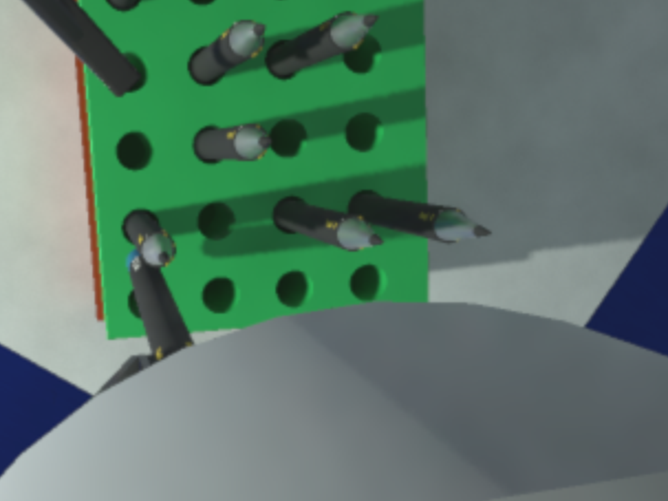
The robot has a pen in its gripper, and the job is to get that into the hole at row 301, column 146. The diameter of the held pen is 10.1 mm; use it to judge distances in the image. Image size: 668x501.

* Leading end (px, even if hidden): [140, 261]
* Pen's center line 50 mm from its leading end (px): [156, 304]
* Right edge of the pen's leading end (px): [152, 261]
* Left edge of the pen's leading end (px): [129, 261]
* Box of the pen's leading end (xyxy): [129, 249, 152, 272]
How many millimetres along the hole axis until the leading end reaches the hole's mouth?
Hard to tell from nearly end-on: roughly 2 to 29 mm. A look from the side would settle it.
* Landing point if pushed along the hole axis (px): [138, 256]
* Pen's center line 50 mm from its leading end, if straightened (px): [155, 288]
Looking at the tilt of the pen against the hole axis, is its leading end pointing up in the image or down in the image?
Up
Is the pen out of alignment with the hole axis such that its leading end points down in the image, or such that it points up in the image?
Up
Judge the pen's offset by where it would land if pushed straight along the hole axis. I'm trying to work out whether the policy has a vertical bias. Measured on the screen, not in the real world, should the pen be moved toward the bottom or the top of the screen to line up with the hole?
Bottom
